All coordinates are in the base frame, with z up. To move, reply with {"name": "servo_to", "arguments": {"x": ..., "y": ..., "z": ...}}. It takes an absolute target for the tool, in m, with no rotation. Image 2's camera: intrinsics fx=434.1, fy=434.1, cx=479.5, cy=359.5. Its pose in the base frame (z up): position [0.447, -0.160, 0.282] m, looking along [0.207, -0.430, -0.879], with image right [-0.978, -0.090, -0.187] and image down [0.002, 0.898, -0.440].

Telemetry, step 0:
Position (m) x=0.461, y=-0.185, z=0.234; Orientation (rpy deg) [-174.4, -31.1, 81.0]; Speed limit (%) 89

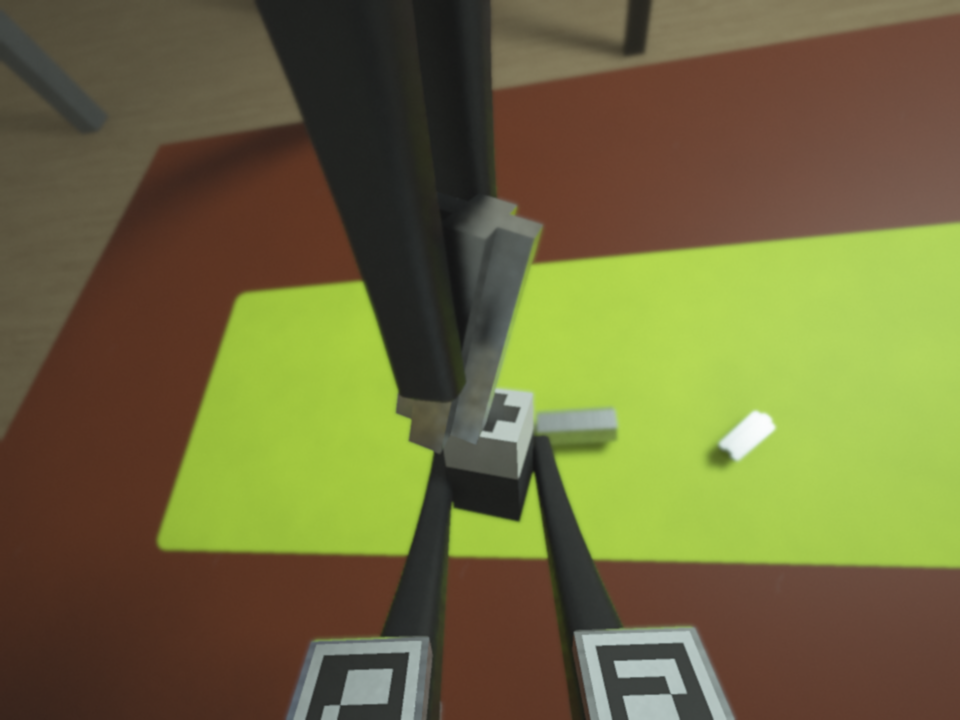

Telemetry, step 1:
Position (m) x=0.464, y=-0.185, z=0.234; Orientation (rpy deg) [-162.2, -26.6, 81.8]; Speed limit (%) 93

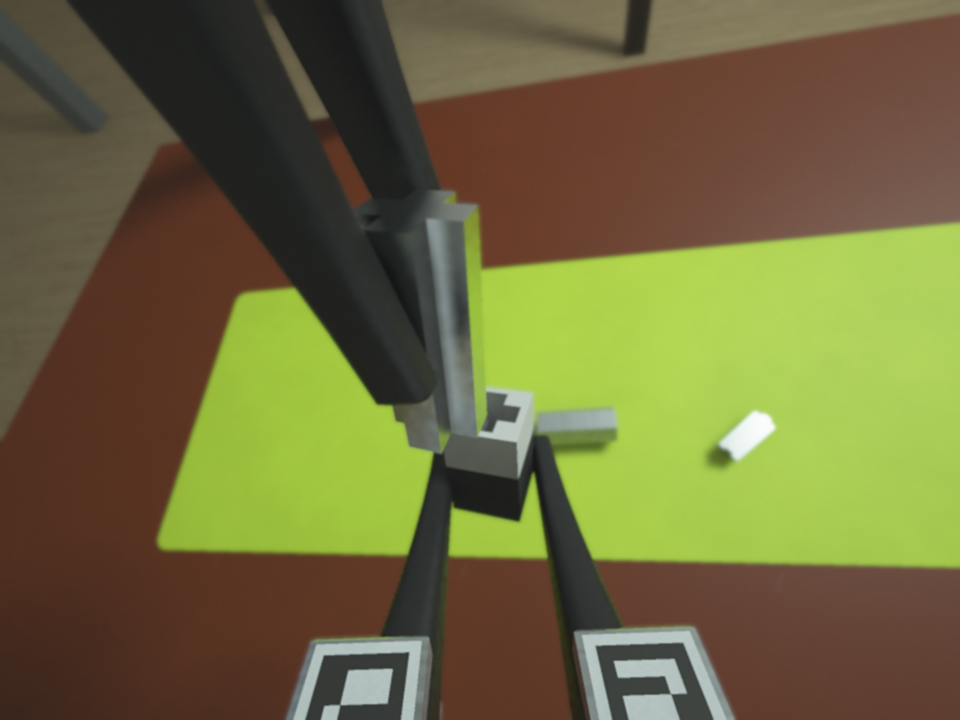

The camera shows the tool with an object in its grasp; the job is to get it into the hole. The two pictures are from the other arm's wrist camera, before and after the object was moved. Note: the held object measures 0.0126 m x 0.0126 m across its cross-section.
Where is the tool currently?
x=0.464, y=-0.185, z=0.234
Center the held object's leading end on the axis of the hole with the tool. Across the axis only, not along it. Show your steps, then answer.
Now at x=0.464, y=-0.185, z=0.234
Move by x=-0.002, y=-0.022, z=-0.013
x: 0.464 - 0.002 = 0.462
y: -0.185 - 0.022 = -0.207
z: 0.234 - 0.013 = 0.221
Answer: {"name": "servo_to", "arguments": {"x": 0.462, "y": -0.207, "z": 0.221}}
